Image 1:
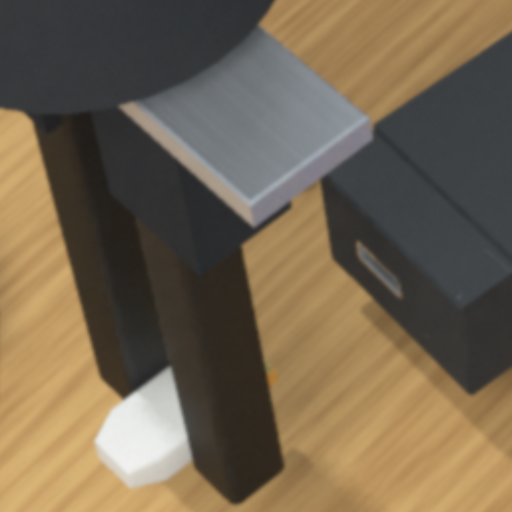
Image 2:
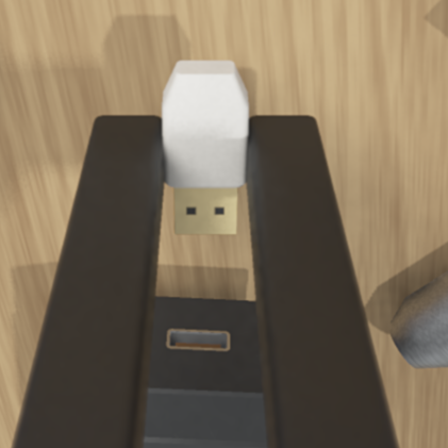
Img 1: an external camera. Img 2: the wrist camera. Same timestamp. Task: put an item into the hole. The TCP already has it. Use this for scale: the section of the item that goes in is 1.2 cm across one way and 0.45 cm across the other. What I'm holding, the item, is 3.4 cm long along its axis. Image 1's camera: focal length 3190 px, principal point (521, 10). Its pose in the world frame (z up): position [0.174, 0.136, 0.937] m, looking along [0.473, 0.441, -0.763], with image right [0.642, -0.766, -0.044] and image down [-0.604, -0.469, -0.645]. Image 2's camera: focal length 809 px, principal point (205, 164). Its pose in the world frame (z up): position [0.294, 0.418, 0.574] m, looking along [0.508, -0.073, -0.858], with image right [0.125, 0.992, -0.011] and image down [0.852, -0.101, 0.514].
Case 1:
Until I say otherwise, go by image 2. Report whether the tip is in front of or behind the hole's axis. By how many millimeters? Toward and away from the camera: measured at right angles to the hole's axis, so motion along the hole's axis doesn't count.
0.0 mm
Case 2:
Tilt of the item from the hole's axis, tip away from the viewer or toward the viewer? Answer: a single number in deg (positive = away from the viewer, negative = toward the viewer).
0
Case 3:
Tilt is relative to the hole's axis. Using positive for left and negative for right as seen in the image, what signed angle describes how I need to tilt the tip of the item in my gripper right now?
3°
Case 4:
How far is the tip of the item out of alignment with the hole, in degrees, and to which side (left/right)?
3 degrees, right
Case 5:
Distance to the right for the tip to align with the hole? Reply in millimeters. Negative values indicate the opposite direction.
0.0
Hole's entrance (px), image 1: (379, 269)
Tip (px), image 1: (256, 354)
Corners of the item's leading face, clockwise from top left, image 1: (234, 329), (276, 367), (278, 381), (237, 342)
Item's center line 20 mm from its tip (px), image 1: (173, 418)
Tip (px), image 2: (205, 228)
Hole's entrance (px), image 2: (198, 339)
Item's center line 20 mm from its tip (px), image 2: (205, 138)
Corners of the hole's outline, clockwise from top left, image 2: (170, 330), (226, 333), (227, 349), (169, 346)
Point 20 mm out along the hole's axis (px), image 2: (203, 265)
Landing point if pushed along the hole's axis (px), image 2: (198, 339)
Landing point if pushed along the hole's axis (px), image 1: (379, 269)
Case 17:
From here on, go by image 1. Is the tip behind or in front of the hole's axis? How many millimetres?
0.0 mm
